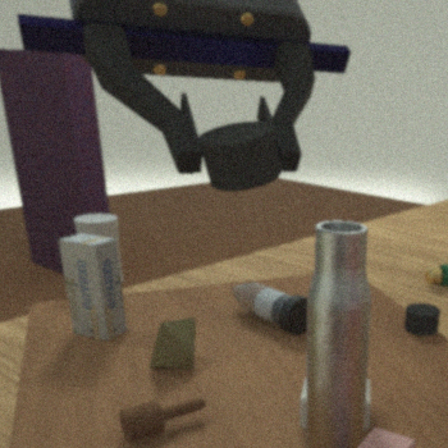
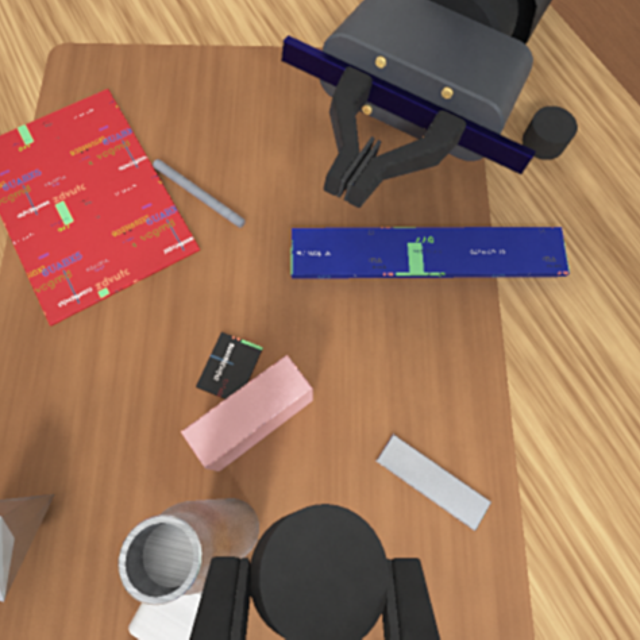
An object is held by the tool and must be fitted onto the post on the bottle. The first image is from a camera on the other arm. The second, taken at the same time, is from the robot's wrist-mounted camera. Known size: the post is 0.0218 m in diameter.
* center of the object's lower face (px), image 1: (246, 177)
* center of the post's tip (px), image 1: (341, 226)
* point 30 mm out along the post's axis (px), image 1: (344, 152)
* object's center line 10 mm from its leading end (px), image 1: (239, 151)
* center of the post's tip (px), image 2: (159, 559)
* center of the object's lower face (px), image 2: (307, 573)
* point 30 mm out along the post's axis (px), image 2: (118, 576)
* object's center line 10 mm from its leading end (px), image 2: (318, 574)
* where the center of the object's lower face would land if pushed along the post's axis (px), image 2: (308, 561)
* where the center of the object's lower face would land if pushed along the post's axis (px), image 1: (248, 232)

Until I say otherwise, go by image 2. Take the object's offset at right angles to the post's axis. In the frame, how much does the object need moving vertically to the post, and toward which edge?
0.7 mm, toward the top edge

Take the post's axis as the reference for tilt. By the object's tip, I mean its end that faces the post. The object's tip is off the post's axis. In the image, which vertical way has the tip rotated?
Down

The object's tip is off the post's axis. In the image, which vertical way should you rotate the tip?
Up

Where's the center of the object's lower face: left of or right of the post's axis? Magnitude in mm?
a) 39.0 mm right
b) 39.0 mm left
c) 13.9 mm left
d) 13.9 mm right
a

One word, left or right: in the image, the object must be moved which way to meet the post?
left

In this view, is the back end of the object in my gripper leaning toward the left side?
No

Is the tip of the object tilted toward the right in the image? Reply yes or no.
no

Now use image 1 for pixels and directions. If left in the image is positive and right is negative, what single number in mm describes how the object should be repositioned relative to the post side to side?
-36.9 mm

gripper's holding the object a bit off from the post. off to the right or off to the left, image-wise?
to the left
